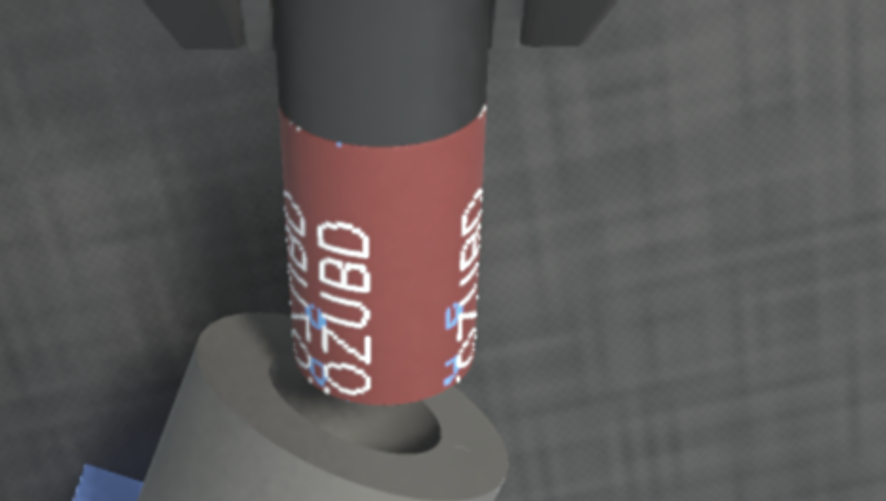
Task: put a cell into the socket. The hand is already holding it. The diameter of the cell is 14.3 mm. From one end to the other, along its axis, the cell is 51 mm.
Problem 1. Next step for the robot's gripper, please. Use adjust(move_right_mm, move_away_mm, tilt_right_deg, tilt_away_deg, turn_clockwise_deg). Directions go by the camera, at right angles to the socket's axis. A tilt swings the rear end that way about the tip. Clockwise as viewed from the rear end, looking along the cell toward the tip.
adjust(-0.4, 0.7, 20, 18, 0)

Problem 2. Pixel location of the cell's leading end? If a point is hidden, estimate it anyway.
(384, 351)

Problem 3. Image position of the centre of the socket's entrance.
(356, 400)

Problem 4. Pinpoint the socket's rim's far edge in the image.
(371, 367)

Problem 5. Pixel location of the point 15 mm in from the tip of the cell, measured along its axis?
(383, 184)

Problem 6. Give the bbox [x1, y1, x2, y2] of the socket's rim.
[269, 350, 441, 454]

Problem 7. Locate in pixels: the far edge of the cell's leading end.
(397, 300)

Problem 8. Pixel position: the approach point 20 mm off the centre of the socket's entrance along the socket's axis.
(456, 178)

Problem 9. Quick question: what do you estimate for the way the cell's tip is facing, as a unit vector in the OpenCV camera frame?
[0.01, 0.75, 0.66]

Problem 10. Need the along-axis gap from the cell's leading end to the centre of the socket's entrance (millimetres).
5.2

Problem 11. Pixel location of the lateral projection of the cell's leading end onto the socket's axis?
(380, 346)

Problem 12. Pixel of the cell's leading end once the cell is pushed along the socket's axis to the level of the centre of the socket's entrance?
(359, 405)
